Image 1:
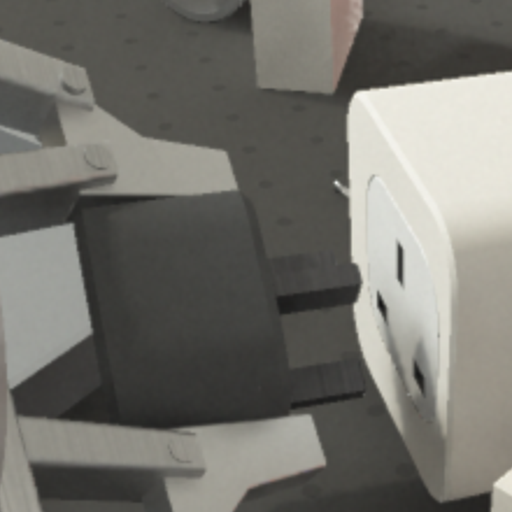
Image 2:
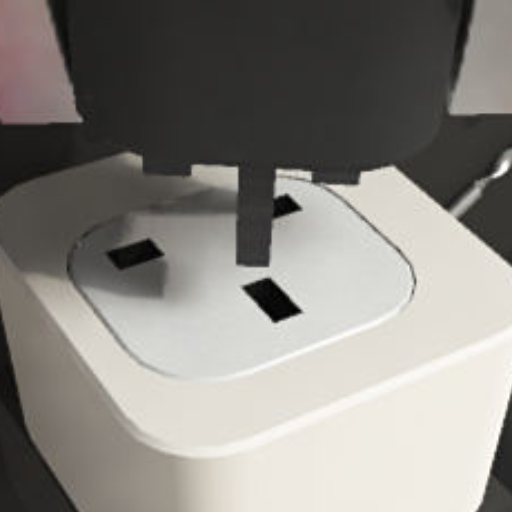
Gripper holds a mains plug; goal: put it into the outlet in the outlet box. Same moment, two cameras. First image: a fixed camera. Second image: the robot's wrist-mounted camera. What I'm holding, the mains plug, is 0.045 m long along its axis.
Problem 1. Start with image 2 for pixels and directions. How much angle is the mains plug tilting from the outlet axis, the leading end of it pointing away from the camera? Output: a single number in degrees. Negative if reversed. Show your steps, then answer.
If it were straight, the mains plug would be seen about 56° from end-on
It's seen about 57° from end-on
Its back end leans 57 - 56 = 1° farther from the camera, so its leading end points closer to the camera
=> -1
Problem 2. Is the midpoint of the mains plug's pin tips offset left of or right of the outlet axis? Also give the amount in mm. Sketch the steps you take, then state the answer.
Leading end at (252, 214), outlet at (242, 267)
Gap along the axis ≈ 8.2 mm
Pushed straight in, it lands at (251, 268)
Its miss has a component of 9.2 px right
Scale that way ≈ 7.55 px/mm
Offset = 9.2 / 7.55 = 1.2 mm
=> Right, 1.2 mm
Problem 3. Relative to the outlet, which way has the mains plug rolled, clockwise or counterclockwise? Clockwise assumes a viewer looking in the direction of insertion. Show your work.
Across its leading end, its midline runs from (139, 208) to (362, 220)
Matched to the outlet, that would run from (151, 243) to (344, 188)
So it's rolled about 31° clockwise
=> Clockwise
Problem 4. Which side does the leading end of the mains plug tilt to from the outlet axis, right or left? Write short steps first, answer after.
Leading end at (252, 214)
20 mm back along its center line: (260, 59)
If it were straight, that would be at (253, 61)
The difference has a component of 6.5 px right
At about 8.91 px/mm, that's 6.5 / 8.91 = 0.7 mm
Its back end leans asin(0.7 / 20) = 2° that way, so its leading end points left
=> Left
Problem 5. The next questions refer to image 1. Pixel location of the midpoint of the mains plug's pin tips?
(354, 301)
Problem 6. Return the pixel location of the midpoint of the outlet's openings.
(400, 299)
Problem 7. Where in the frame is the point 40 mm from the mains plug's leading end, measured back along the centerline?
(124, 336)
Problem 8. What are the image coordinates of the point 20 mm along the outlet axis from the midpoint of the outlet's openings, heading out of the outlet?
(291, 319)
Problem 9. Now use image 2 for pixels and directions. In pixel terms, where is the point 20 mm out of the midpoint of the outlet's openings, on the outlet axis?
(242, 128)
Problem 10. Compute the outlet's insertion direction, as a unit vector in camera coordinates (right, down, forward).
[-0.05, 0.63, 0.77]
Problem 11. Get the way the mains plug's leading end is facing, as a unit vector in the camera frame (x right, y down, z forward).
[-0.08, 0.65, 0.76]
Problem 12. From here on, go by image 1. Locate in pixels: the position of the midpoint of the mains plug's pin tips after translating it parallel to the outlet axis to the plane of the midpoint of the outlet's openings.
(398, 293)
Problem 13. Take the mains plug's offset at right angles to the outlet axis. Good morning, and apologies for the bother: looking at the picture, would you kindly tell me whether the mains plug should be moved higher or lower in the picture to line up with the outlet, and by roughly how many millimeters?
Lower, by 1.1 mm
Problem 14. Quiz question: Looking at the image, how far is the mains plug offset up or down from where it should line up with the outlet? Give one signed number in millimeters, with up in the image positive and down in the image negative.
+1.1 mm
